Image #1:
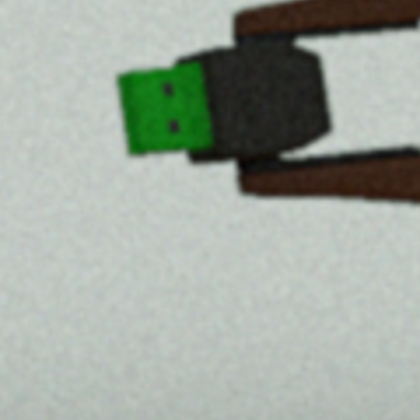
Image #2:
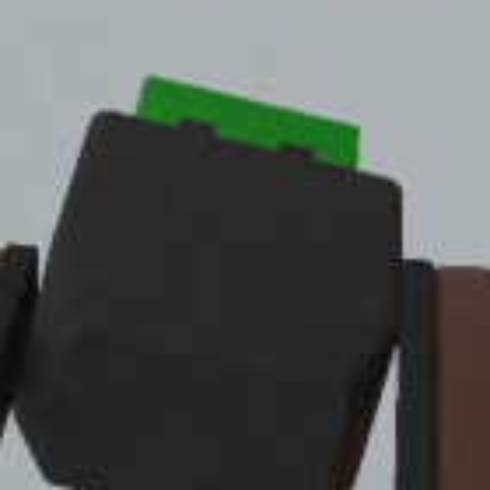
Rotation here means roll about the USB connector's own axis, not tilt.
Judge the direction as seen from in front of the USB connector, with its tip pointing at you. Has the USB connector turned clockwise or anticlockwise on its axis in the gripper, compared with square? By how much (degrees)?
anticlockwise, 13°
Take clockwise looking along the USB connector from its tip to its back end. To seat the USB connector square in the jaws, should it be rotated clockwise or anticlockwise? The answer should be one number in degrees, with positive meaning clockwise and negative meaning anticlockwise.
13
